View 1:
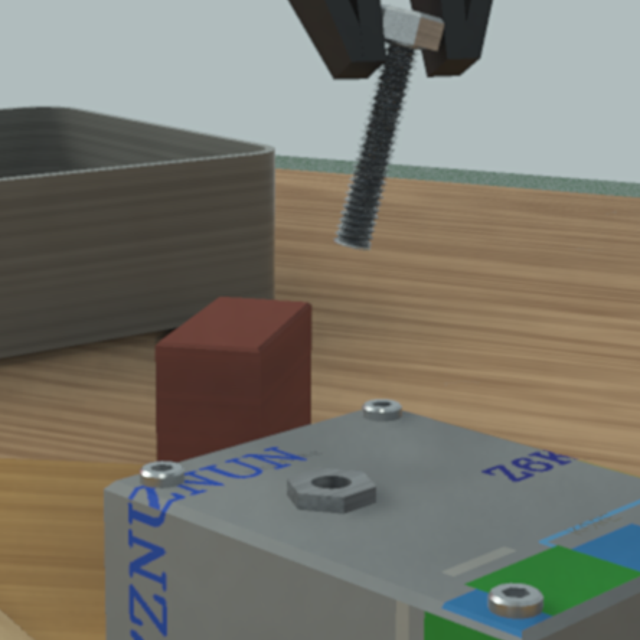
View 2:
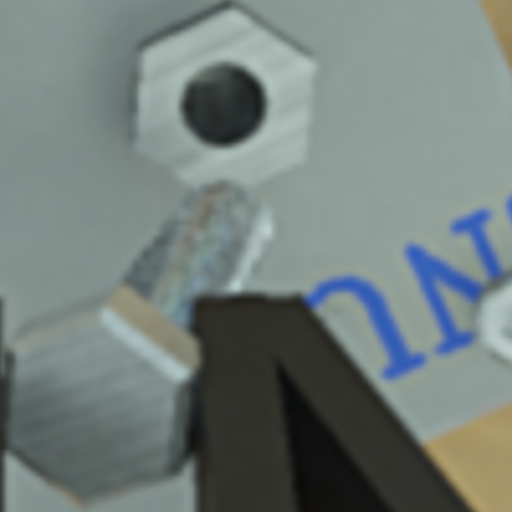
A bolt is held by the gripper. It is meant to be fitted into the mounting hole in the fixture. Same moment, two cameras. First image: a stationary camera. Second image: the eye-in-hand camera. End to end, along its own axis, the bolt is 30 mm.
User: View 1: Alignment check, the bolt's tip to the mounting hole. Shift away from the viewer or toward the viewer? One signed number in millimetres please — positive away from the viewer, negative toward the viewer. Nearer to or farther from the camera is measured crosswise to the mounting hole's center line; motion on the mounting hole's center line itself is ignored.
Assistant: 0
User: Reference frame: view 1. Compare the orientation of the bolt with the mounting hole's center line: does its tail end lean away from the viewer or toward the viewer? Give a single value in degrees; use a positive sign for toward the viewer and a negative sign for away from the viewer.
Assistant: -5
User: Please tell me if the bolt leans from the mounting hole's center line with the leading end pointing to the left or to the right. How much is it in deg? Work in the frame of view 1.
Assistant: 14° left
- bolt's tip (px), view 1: (351, 246)
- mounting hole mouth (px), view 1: (331, 482)
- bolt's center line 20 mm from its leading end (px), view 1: (390, 92)
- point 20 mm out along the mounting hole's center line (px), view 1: (332, 332)
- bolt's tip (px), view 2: (225, 225)
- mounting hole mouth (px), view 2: (224, 105)
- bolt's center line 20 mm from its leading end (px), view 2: (143, 340)
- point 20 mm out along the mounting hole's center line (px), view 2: (250, 187)
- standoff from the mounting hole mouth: 31 mm
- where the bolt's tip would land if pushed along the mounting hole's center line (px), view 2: (188, 90)
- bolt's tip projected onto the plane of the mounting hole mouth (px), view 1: (349, 482)
